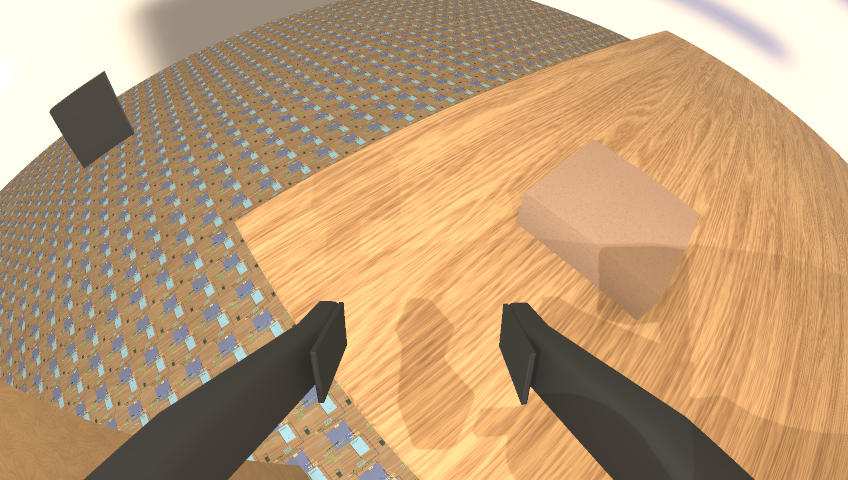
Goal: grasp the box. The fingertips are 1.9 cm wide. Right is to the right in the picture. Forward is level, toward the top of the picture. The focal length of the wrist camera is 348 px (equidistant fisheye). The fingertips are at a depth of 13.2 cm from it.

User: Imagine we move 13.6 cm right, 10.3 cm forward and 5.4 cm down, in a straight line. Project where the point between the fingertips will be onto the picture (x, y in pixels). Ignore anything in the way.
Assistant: (603, 219)

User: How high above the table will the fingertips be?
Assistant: 0.8 cm

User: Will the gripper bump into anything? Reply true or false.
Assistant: true

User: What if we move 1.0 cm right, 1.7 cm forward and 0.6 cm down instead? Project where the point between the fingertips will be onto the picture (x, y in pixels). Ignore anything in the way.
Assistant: (445, 294)

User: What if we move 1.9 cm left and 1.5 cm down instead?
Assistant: (379, 339)
